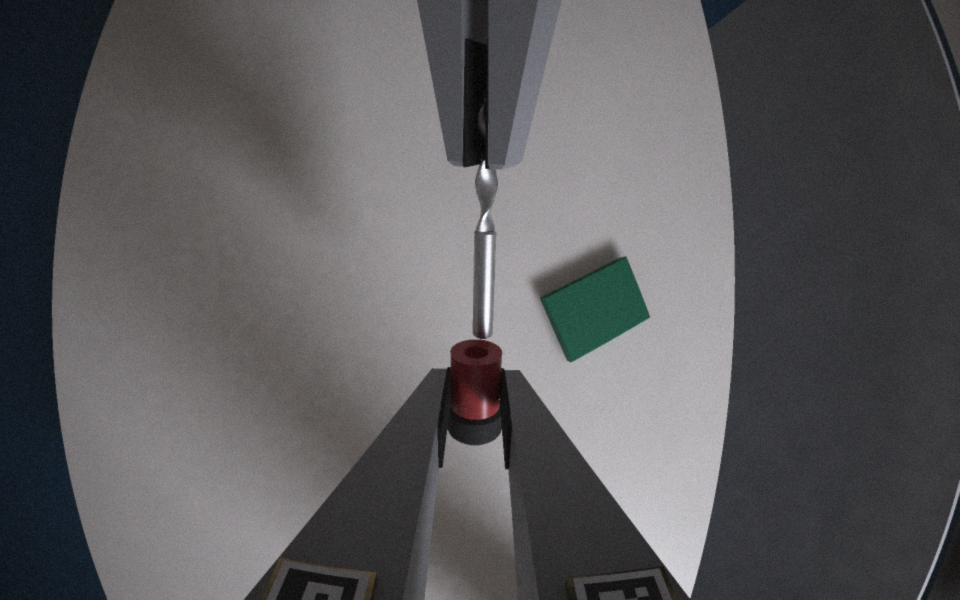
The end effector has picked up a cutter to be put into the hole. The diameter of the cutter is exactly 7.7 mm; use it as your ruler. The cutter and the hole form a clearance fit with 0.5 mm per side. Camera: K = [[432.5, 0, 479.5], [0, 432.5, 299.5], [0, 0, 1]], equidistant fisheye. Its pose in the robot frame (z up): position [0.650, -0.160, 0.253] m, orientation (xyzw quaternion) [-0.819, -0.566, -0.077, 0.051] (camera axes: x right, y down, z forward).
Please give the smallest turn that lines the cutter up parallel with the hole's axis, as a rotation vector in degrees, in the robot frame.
[0, -1, 0]
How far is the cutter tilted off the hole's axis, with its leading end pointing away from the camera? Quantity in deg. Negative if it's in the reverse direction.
1
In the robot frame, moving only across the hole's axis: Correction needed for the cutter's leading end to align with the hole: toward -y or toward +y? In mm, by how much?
5.3 mm -y
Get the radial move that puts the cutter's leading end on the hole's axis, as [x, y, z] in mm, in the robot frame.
[2.5, -5.3, 9.3]
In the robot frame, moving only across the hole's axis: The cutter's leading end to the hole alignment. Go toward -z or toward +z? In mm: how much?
9.3 mm +z
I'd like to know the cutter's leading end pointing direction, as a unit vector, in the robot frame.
[0.87, -0.27, -0.41]
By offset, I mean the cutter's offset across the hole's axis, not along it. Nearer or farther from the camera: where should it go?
nearer
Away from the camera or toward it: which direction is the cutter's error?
Away from the camera.
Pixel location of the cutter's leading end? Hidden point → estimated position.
(482, 335)
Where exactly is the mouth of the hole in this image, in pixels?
(476, 351)
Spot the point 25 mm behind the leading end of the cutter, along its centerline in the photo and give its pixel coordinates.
(484, 273)
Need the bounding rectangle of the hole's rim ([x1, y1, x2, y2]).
[464, 345, 488, 357]
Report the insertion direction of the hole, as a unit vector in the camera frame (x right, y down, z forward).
[-0.02, 0.92, 0.40]
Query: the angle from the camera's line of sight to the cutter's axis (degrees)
61
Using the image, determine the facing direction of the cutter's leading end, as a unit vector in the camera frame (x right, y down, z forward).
[-0.02, 0.91, 0.41]
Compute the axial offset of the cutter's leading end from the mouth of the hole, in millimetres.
1.2
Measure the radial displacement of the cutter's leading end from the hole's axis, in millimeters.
11.0
